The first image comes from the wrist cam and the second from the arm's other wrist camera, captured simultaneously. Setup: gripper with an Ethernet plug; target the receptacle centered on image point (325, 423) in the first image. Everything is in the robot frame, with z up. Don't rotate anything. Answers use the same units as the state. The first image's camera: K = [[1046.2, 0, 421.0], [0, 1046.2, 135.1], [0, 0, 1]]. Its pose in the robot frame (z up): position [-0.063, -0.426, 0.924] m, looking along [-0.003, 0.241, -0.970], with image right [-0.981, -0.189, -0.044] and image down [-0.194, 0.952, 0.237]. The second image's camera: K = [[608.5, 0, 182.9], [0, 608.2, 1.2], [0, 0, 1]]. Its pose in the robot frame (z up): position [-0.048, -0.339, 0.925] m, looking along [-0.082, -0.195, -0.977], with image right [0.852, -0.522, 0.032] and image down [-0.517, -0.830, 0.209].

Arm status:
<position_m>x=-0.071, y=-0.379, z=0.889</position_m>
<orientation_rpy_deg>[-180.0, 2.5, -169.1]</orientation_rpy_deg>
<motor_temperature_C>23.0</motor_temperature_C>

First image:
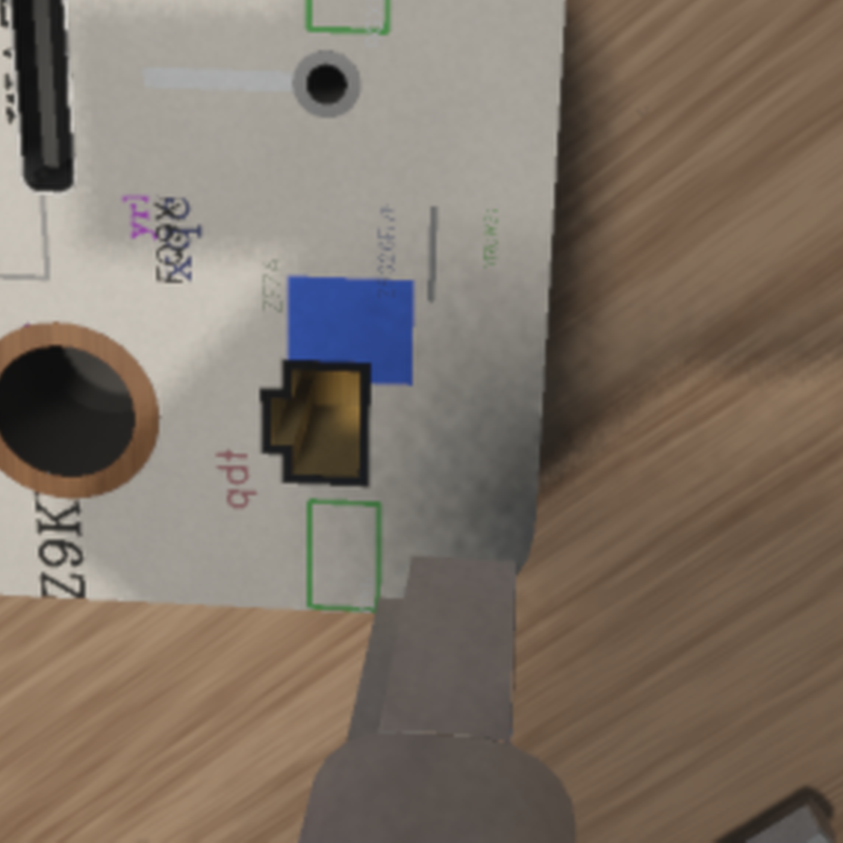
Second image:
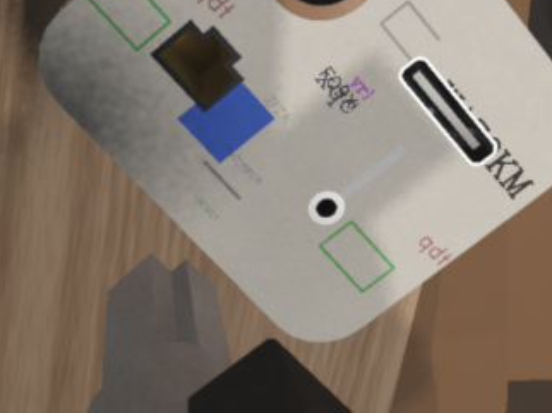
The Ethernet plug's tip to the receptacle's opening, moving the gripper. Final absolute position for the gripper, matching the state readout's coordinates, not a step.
x=-0.058, y=-0.369, z=0.850
